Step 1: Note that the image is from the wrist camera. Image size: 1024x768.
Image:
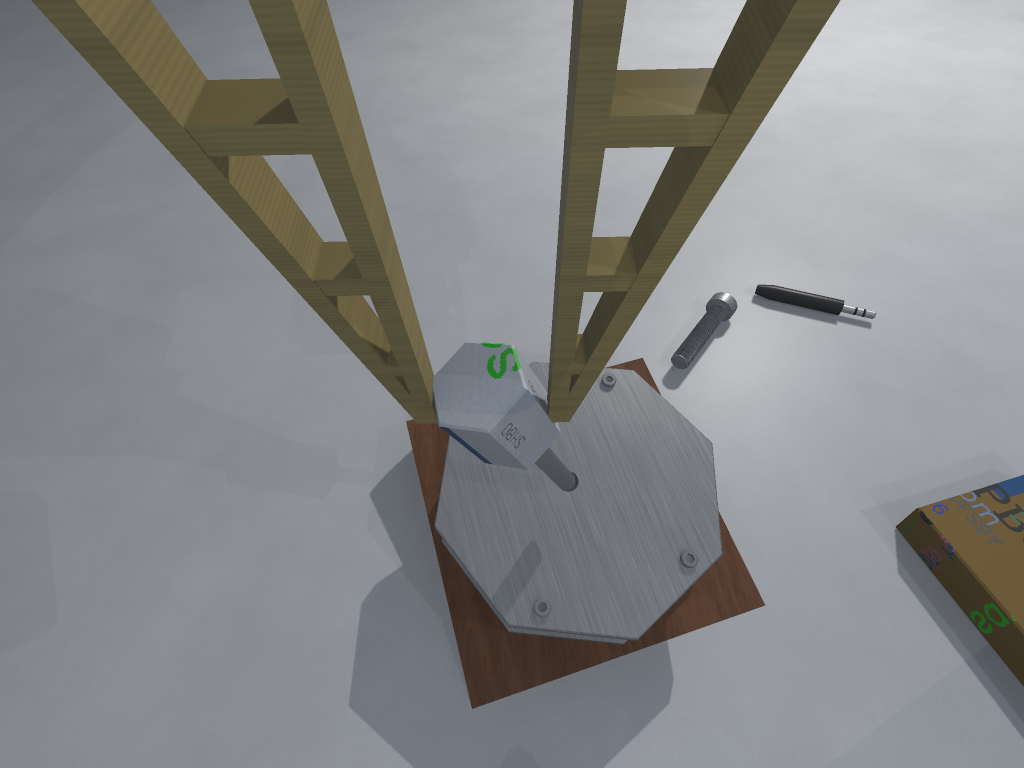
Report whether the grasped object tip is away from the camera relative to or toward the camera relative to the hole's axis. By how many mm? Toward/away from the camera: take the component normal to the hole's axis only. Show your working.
Leading end at (566, 481), hole at (567, 481)
Gap along the axis ≈ 10.1 mm
Pushed straight in, it lands at (562, 492)
Its miss has a component of 11.7 px toward the camera
Scale that way ≈ 3.19 px/mm
Offset = 11.7 / 3.19 = 3.7 mm
Answer: toward, 3.7 mm
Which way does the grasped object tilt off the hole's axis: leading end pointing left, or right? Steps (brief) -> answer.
Leading end at (566, 481)
50 mm back along its center line: (502, 412)
If it were straight, that would be at (588, 400)
The difference has a component of 80.1 px left
At about 4.95 px/mm, that's 80.1 / 4.95 = 16.2 mm
Its back end leans asin(16.2 / 50) = 19° that way, so its leading end points right
Answer: right
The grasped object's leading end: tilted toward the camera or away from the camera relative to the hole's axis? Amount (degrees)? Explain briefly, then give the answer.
Leading end at (566, 481)
50 mm back along its center line: (502, 412)
If it were straight, that would be at (588, 400)
The difference has a component of 28.3 px toward the camera
At about 4.45 px/mm, that's 28.3 / 4.45 = 6.4 mm
Its back end leans asin(6.4 / 50) = 7° that way, so its leading end points away from the camera
Answer: away, 7°
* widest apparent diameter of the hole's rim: 22 px
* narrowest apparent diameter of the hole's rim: 20 px
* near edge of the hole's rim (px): (564, 491)
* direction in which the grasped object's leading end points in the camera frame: [0.35, 0.43, 0.83]
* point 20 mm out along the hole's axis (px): (574, 457)
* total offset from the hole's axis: 3.7 mm
